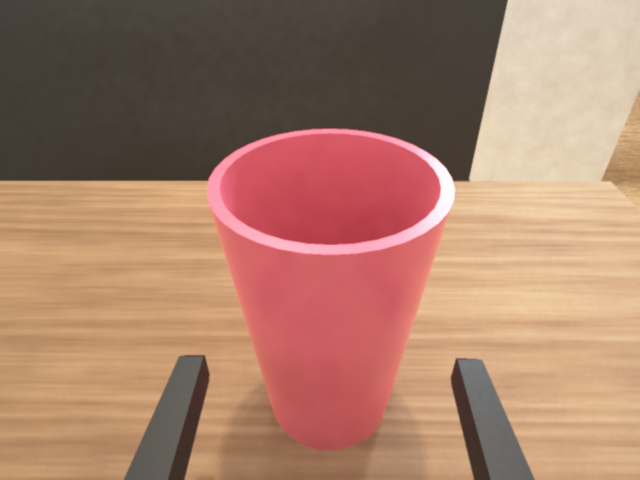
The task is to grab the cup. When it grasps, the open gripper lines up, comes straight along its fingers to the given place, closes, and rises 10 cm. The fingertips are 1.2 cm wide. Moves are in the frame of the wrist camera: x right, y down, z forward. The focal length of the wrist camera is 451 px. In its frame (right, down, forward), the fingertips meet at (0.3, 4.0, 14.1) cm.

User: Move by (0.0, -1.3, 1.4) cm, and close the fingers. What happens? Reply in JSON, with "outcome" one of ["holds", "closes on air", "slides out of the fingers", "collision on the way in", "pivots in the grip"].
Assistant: {"outcome": "holds"}

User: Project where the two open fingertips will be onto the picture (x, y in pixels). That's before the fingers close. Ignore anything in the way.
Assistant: (215, 317) and (440, 319)

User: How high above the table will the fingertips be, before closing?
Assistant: 5.3 cm

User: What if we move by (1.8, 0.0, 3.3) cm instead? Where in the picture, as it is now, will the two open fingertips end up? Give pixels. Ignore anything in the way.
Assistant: (274, 340) and (473, 342)

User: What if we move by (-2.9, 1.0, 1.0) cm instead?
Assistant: (128, 386) and (357, 389)

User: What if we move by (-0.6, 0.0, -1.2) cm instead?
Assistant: (177, 376) and (446, 380)

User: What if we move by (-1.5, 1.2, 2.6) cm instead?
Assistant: (183, 377) and (390, 380)

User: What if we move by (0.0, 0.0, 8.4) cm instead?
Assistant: (249, 318) and (403, 320)

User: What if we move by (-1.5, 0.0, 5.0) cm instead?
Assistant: (201, 332) and (382, 334)

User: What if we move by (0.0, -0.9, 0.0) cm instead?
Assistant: (207, 337) and (453, 340)
